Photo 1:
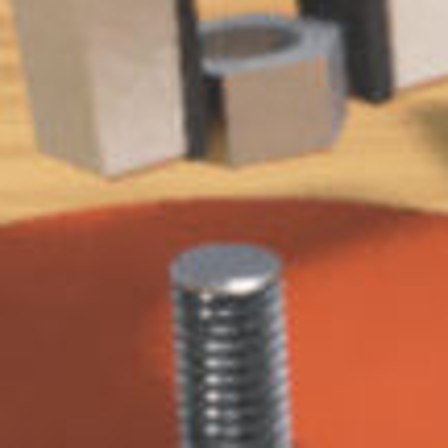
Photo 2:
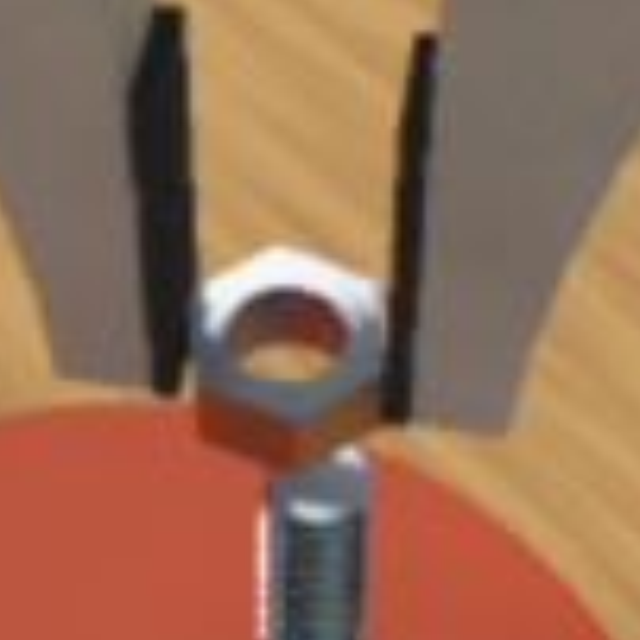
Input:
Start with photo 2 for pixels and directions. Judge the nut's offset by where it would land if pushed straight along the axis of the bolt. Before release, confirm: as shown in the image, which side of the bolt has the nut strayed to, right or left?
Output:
Left
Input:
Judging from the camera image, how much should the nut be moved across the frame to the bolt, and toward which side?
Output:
2.5 mm toward the right
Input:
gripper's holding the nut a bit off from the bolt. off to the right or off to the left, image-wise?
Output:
to the left
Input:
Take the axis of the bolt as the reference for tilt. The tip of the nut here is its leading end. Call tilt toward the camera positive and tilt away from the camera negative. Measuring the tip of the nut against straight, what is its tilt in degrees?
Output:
-3°
